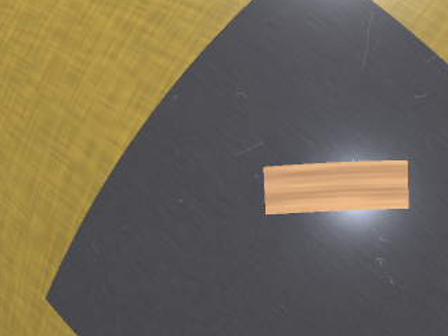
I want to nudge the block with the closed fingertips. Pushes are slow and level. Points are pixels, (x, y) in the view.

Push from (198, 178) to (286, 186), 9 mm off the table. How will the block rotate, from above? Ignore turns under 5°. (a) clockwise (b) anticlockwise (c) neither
c
